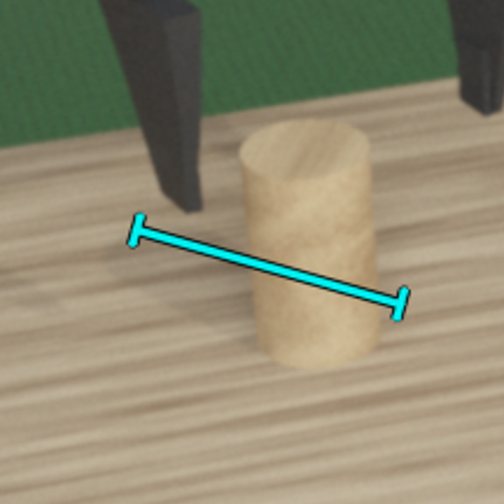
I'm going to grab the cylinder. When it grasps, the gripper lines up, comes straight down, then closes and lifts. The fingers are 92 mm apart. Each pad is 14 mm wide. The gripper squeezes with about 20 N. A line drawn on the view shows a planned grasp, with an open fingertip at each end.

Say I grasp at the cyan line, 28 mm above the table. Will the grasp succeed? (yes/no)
yes
